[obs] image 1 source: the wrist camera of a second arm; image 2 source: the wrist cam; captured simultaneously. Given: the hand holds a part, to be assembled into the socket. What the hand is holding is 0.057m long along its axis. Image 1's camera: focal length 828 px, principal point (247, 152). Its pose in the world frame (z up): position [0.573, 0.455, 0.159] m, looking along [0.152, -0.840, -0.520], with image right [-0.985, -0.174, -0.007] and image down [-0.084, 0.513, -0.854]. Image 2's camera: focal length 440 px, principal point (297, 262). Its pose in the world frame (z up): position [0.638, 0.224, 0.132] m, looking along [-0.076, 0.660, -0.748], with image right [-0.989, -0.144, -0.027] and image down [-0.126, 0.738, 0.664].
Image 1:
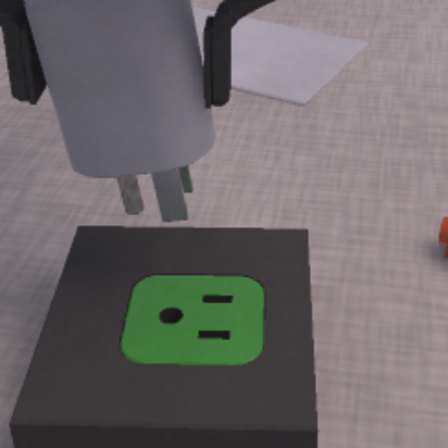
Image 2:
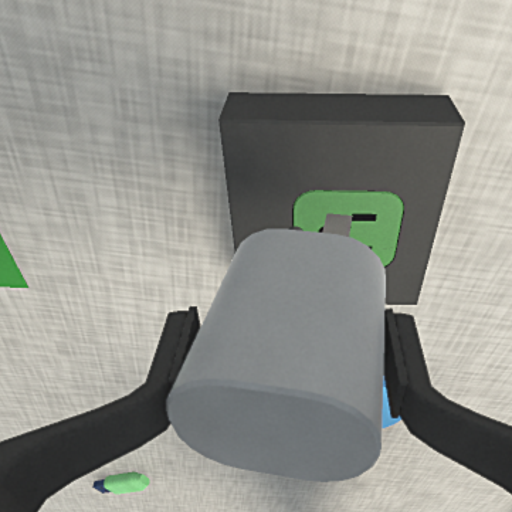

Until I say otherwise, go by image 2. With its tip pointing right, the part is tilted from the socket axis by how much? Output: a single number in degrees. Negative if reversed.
7.9

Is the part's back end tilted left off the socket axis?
yes

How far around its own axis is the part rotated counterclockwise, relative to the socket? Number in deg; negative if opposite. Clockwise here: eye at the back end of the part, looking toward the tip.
0.3

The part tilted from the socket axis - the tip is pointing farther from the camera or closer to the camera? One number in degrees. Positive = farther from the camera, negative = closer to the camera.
3.7

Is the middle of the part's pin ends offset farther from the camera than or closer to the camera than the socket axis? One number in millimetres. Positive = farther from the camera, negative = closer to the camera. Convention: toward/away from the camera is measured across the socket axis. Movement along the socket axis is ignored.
-16.4

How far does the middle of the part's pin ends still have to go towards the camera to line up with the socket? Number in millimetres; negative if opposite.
-16.4
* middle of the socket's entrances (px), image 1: (194, 316)
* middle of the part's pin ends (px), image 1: (158, 208)
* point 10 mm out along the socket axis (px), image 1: (193, 284)
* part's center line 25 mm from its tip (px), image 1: (137, 118)
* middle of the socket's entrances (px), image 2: (346, 233)
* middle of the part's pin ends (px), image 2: (318, 234)
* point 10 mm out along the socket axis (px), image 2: (347, 253)
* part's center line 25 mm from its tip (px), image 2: (302, 300)
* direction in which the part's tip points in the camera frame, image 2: [0.17, -0.62, 0.77]
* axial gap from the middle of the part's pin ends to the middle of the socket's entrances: 20.9 mm
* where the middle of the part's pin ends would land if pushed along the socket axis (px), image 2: (317, 191)
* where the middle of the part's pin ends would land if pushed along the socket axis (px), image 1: (163, 274)
